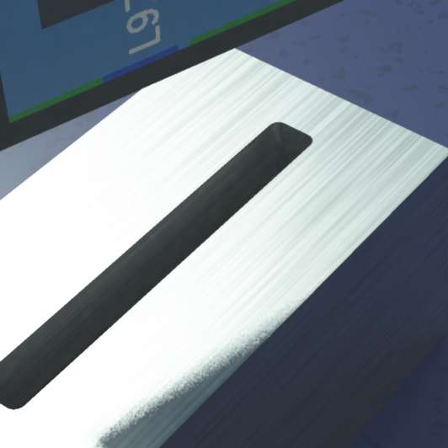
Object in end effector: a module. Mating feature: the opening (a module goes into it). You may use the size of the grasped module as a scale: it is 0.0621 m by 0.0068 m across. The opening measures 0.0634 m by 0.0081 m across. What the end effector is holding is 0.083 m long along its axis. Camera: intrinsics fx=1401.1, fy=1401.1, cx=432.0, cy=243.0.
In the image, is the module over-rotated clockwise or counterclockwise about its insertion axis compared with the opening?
clockwise

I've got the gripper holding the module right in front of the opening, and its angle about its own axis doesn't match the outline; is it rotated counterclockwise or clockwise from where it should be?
It's rotated 17° clockwise from where it should be.

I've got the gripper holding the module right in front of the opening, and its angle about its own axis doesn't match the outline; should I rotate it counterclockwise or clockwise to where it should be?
Rotate it 17° counterclockwise.

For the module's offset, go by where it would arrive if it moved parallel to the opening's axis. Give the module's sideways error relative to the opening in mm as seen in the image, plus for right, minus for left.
+9 mm

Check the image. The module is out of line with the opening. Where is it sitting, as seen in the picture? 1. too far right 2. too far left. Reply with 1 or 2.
1

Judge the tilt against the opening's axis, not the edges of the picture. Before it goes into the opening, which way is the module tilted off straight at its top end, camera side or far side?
Camera side

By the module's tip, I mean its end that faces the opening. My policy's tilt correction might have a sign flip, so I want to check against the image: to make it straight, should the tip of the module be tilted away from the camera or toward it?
The tip should be tilted toward the camera.

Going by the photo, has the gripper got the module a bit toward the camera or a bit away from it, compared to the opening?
A bit away from the camera, 8 mm.

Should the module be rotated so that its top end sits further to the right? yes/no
no

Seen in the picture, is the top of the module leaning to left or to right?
right

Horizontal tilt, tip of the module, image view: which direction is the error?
Left
